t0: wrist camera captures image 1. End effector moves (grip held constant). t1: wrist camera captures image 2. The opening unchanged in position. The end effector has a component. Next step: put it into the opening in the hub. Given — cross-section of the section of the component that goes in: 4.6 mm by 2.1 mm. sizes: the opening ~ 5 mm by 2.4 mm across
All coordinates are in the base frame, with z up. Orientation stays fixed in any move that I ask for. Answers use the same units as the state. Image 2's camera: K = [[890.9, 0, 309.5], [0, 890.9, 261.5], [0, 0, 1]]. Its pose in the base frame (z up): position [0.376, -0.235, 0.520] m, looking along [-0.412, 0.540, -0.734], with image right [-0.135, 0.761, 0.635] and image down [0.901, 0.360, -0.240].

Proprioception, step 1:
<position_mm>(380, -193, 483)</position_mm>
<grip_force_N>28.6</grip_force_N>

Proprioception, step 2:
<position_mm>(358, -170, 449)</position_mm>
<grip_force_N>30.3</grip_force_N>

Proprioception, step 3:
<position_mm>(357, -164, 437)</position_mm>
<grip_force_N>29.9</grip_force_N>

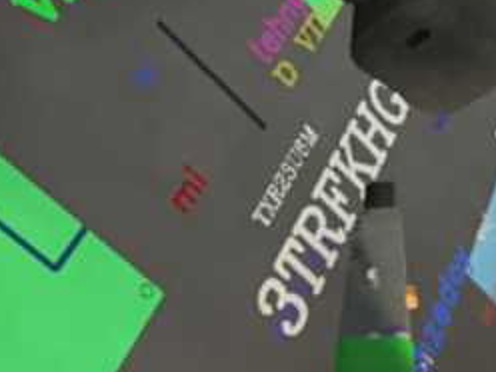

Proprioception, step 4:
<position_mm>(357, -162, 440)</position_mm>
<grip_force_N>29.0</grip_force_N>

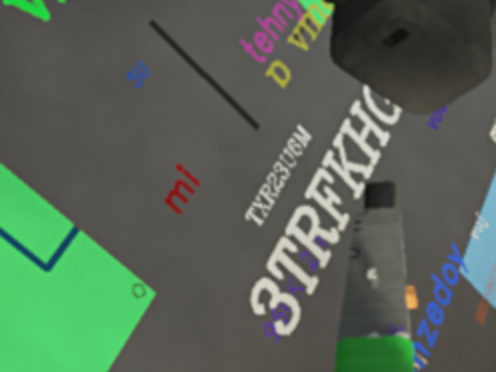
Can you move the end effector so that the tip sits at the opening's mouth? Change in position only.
(-30, 2, -2)
